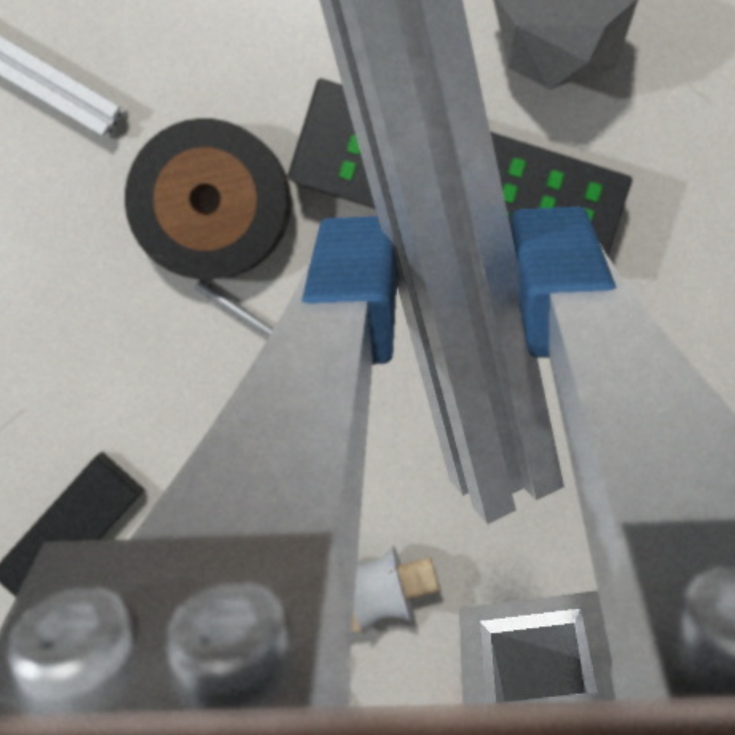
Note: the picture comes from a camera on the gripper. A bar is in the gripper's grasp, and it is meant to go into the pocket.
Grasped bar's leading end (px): (505, 483)
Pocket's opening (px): (535, 654)
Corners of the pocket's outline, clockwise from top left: (489, 626), (573, 616), (586, 685), (494, 696)
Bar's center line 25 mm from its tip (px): (460, 295)
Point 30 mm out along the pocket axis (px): (498, 452)
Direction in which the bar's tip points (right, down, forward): [0.24, 0.88, 0.41]
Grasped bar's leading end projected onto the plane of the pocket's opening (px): (529, 616)
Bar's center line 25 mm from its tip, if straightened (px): (471, 294)
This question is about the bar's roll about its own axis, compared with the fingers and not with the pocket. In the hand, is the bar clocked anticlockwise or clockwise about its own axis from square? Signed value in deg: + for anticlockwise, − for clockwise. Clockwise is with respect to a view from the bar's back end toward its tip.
24
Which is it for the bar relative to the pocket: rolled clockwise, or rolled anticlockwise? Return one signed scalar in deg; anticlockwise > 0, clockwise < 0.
24
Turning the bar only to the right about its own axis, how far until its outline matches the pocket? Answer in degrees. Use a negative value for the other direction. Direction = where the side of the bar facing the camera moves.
-24
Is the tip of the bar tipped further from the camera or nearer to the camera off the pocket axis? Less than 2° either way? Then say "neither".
neither
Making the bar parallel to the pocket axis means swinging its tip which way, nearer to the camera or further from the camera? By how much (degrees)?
1° further
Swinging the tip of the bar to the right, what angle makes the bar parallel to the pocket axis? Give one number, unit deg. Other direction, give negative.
-3
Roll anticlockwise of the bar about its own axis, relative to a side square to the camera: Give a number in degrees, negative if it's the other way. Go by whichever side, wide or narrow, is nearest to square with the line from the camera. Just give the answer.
20
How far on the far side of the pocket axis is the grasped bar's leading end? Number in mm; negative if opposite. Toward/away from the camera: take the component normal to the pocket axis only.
6.2
